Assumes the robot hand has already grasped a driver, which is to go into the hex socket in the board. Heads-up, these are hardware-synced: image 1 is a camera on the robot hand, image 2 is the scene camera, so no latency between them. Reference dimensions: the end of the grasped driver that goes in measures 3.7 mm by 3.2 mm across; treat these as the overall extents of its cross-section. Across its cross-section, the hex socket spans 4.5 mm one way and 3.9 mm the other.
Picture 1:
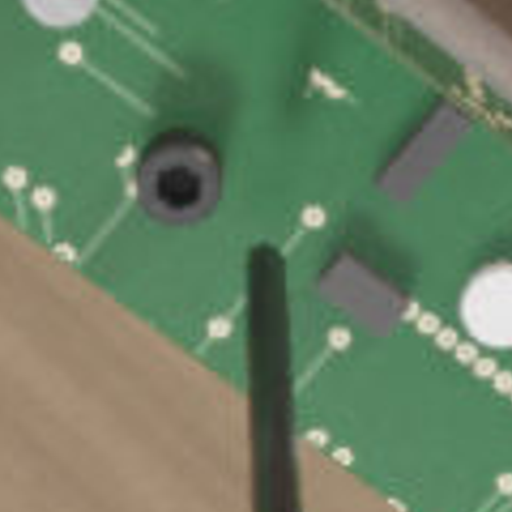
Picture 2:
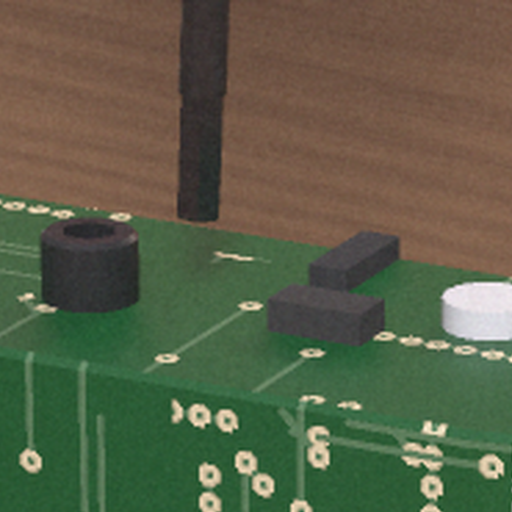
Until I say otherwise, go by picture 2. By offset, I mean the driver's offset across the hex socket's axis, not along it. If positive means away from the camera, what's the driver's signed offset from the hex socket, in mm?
-4 mm
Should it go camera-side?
No.
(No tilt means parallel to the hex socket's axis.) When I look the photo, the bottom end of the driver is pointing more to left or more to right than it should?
left
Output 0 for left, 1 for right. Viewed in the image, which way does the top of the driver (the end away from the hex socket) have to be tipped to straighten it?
0
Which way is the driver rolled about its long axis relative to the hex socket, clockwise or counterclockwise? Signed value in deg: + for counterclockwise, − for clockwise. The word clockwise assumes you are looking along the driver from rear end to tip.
-5
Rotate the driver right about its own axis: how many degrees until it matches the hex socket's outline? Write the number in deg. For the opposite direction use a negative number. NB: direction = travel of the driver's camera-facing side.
5
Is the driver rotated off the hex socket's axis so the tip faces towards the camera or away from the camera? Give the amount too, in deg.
2° away
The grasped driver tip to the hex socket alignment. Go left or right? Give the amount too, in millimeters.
8 mm left
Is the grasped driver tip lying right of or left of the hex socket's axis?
Right
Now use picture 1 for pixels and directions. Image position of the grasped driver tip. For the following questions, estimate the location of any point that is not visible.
(264,260)
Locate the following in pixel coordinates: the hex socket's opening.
(178,187)
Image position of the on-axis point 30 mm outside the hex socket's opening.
(159,305)
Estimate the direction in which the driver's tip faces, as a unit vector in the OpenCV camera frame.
[-0.09, -0.37, 0.92]
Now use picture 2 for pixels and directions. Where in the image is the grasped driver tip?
(198,216)
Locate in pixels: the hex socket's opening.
(89,230)
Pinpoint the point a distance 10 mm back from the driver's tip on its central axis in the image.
(202,92)
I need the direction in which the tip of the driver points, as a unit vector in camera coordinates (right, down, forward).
[-0.07, 0.89, 0.44]
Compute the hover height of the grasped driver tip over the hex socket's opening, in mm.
3
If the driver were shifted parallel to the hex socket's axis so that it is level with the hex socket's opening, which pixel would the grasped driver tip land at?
(198,248)
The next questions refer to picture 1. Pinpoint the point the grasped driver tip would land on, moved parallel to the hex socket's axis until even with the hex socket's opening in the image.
(264,250)
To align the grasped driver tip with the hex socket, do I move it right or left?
Left
